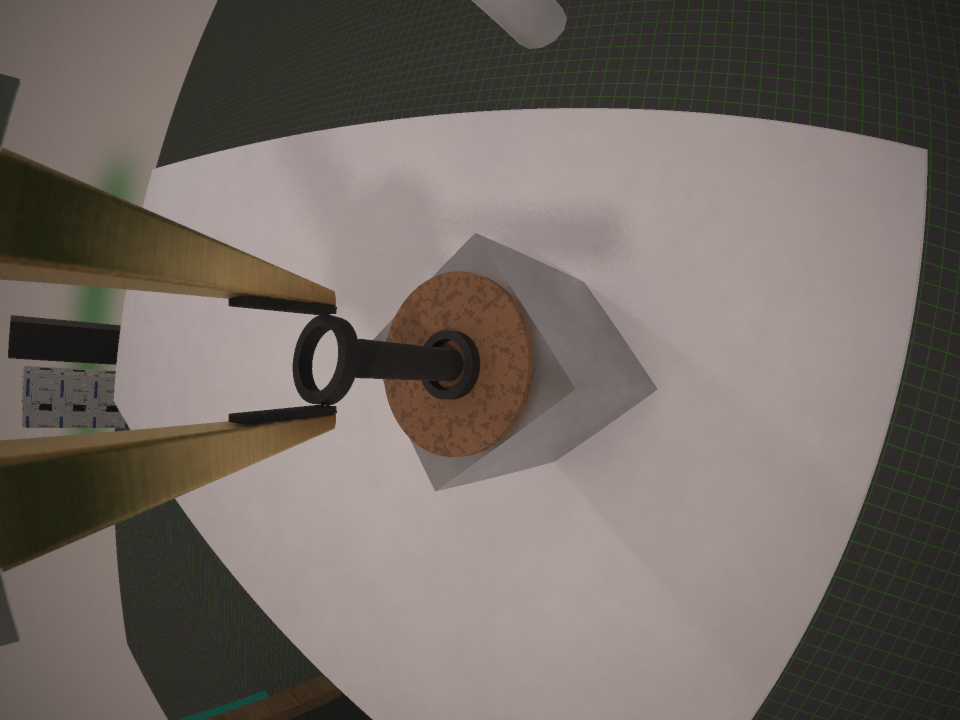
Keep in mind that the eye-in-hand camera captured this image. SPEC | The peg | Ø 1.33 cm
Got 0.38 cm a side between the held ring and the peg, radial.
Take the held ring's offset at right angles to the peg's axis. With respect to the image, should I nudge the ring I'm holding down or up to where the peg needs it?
up
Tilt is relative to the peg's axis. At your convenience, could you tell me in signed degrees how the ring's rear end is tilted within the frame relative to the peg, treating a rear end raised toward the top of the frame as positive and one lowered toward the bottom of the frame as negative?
+5°
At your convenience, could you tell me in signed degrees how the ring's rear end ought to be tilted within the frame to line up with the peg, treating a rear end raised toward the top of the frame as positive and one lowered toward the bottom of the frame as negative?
-5°
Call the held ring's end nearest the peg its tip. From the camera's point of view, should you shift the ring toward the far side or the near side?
The far side
